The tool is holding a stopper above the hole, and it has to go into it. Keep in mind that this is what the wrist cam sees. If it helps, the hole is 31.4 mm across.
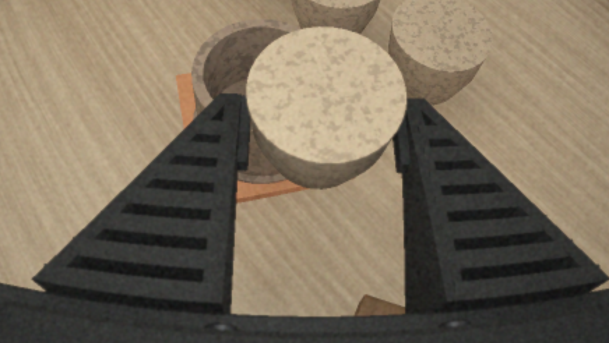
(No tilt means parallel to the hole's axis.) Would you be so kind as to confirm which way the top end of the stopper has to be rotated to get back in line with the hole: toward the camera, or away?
Away
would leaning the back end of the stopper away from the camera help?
yes
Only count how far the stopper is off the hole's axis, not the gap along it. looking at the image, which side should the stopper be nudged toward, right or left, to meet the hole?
left
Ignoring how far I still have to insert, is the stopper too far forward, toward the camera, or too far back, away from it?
It's too far forward.
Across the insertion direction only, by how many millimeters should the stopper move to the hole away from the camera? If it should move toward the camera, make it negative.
+23.5 mm
